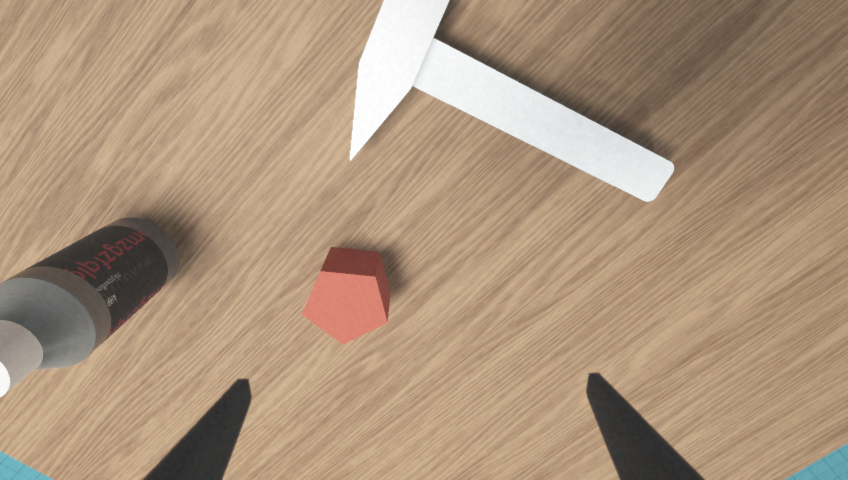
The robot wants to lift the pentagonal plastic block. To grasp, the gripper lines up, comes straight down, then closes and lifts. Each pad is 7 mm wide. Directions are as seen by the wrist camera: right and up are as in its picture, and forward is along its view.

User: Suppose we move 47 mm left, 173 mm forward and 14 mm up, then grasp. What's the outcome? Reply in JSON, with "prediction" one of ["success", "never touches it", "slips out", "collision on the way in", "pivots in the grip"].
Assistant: {"prediction": "success"}

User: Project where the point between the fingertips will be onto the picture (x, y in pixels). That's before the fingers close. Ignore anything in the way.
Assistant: [348, 274]

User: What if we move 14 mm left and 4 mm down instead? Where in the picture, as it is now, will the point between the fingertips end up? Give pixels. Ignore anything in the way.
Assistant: [363, 401]

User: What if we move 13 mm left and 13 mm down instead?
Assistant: [366, 435]

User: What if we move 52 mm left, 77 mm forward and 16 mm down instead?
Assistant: [297, 364]

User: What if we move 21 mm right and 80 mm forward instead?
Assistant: [470, 324]
